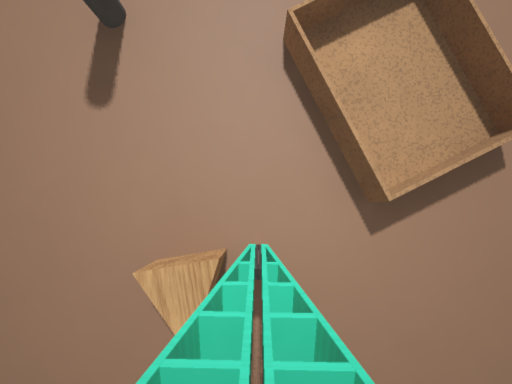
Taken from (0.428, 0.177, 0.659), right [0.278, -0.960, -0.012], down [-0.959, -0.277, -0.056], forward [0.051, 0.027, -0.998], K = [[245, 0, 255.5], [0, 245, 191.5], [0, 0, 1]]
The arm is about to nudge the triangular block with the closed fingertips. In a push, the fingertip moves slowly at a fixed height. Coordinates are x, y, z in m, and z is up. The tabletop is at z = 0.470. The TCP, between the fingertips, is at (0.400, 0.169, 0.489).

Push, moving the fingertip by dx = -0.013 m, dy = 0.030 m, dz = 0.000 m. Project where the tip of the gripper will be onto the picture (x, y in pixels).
(211, 255)

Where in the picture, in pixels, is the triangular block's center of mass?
(188, 285)

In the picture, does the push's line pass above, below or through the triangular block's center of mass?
Above it

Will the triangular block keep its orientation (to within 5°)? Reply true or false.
false

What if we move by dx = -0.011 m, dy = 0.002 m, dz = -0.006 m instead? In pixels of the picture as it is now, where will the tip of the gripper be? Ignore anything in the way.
(251, 262)
